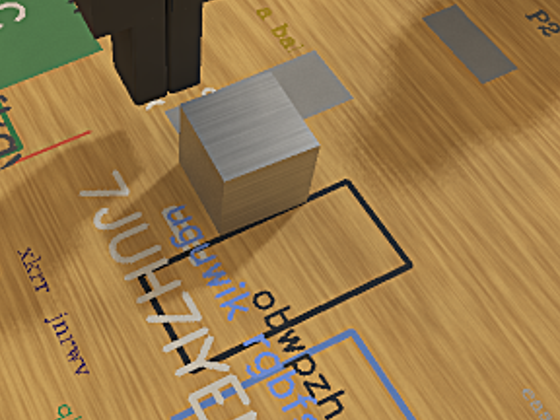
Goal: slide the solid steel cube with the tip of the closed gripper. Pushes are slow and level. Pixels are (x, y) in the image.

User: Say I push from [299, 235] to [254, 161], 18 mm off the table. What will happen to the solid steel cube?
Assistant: It slides along with almost no turn.

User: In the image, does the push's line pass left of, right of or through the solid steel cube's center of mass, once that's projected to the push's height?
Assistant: Through it

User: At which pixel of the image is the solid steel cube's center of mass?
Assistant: [245, 154]

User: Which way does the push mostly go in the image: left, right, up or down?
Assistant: up
